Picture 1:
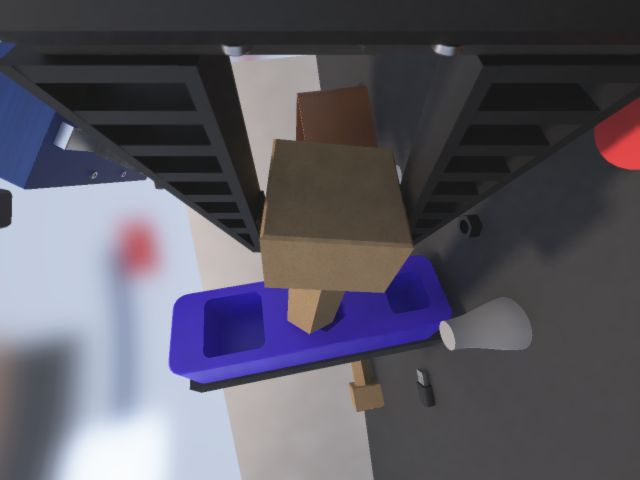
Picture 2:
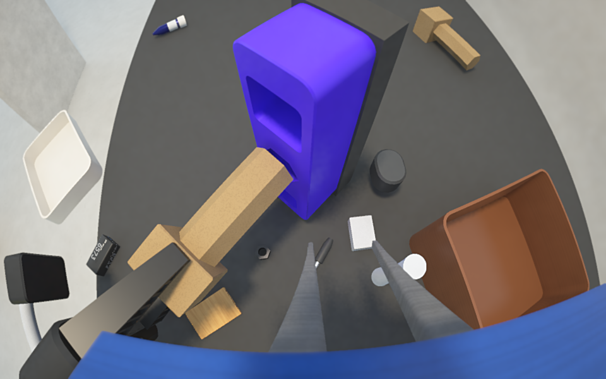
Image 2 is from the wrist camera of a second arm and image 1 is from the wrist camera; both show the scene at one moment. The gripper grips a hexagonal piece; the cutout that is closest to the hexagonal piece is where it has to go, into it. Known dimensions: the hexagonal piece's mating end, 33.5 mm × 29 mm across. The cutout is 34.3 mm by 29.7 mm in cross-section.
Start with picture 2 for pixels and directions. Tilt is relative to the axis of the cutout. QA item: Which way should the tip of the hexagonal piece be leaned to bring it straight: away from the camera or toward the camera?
The tip should be leaned 6° away from the camera.

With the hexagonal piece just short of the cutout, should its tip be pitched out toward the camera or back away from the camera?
Back away from the camera

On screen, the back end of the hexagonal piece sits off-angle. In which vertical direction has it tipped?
Down

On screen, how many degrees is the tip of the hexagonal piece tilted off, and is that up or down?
4°, up

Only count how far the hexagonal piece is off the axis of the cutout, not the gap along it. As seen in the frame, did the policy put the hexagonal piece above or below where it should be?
Above

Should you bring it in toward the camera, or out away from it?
Out away from it
